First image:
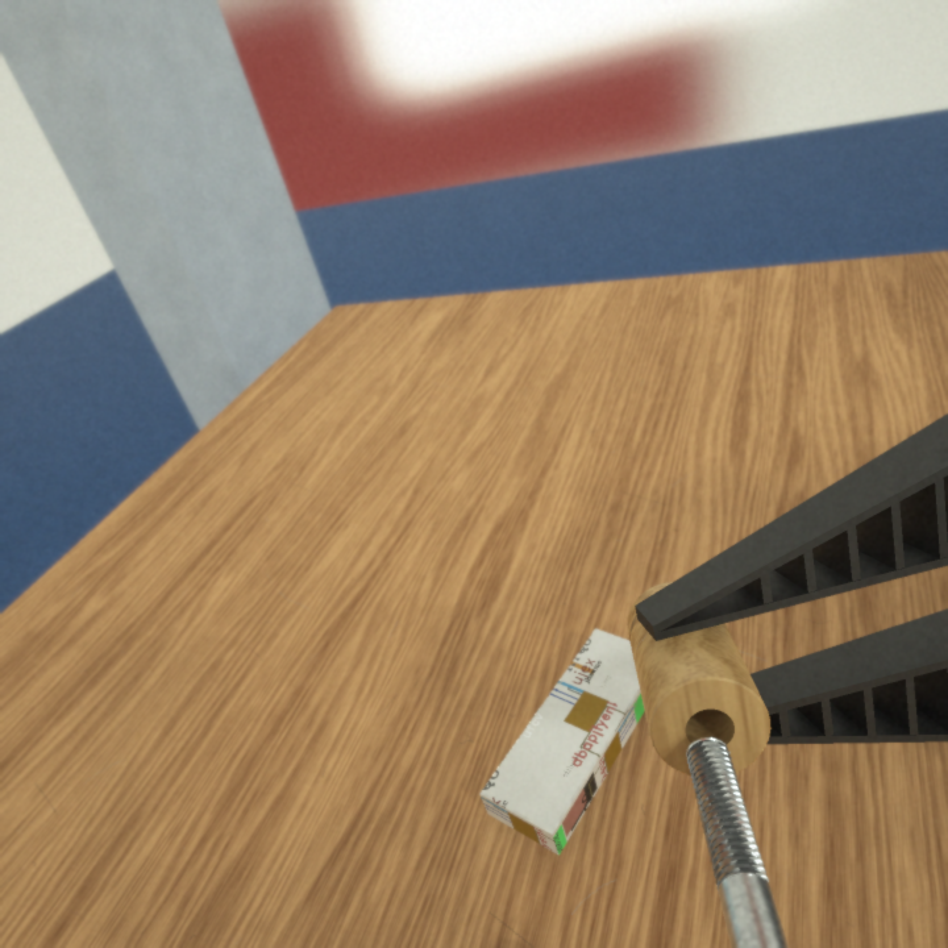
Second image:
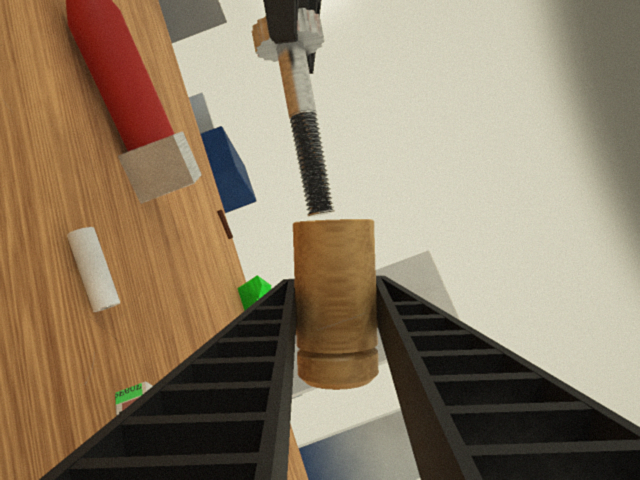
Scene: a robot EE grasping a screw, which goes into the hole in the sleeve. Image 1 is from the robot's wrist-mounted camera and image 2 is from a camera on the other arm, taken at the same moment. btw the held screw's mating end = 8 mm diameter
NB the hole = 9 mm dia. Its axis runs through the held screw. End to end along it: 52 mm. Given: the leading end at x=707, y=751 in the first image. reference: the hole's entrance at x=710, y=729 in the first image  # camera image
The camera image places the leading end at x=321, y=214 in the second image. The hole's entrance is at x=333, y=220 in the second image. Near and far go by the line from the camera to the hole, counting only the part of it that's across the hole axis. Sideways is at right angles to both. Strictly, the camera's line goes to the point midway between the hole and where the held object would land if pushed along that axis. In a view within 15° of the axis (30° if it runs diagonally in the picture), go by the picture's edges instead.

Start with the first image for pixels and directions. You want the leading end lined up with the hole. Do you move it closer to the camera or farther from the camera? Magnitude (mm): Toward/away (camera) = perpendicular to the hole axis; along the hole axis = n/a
closer, 2.9 mm
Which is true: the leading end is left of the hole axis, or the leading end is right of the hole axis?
left
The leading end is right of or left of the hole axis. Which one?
left
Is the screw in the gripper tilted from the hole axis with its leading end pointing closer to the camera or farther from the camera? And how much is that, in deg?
closer, 8°
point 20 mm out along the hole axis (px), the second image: x=330, y=146
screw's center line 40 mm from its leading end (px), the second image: x=294, y=70
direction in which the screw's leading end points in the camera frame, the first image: [0.08, -0.43, 0.90]
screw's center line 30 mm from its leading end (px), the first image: x=748, y=906
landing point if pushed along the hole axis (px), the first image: x=704, y=745
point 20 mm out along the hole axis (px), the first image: x=736, y=806
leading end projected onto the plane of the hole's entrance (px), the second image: x=321, y=221
